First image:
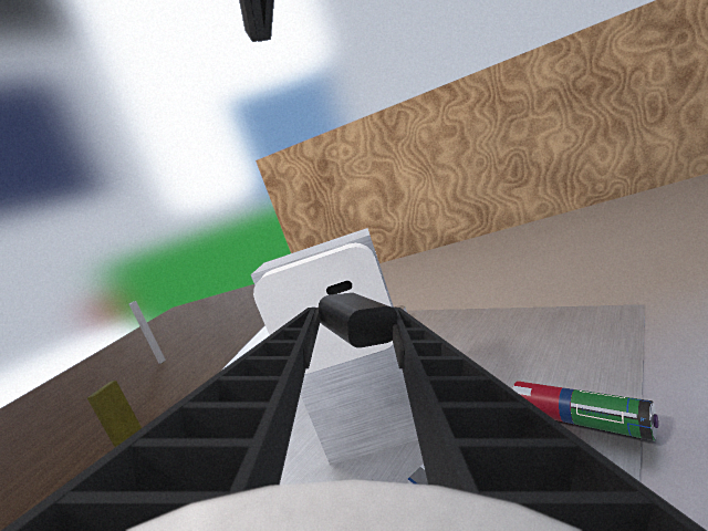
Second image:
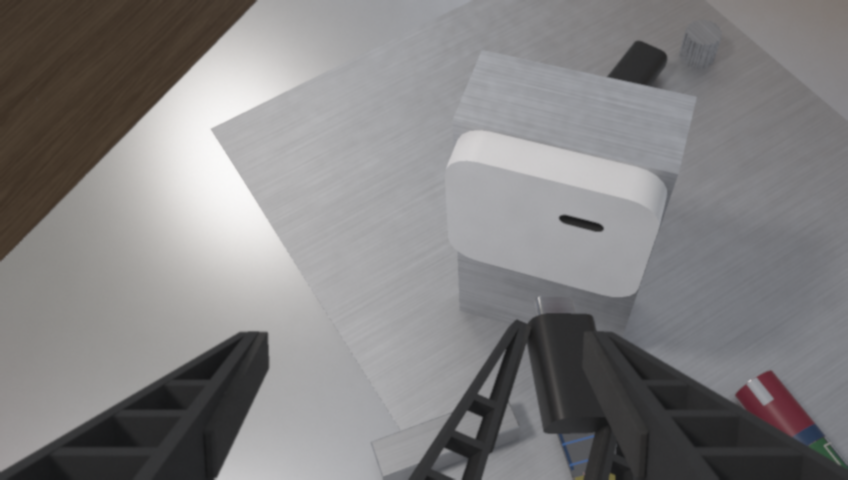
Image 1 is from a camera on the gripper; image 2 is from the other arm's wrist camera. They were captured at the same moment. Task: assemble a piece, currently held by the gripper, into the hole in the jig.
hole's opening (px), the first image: (339, 288)
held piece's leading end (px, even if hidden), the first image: (333, 305)
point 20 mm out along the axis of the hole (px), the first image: (337, 300)
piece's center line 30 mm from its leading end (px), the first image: (362, 320)
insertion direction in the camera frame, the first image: [0.00, -0.22, 0.97]
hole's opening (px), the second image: (581, 223)
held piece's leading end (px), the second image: (553, 298)
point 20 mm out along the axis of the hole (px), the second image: (565, 276)
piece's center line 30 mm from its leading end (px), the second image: (573, 394)
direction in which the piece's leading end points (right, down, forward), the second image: [-0.11, -0.85, 0.51]
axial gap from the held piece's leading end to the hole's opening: 28.9 mm
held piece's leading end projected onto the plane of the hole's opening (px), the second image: (576, 221)
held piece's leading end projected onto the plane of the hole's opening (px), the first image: (336, 287)
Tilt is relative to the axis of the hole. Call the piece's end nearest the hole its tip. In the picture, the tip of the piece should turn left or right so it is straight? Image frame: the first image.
right
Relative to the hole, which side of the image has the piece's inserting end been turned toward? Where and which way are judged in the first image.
Left
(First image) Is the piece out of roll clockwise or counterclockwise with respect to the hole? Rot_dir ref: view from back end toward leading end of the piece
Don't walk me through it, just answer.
clockwise
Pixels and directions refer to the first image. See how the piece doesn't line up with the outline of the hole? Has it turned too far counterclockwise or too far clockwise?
clockwise
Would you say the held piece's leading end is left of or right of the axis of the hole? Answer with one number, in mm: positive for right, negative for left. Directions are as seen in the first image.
-1.6
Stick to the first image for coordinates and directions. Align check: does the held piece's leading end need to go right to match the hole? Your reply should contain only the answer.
yes
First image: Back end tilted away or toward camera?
toward
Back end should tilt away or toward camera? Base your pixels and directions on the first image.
away
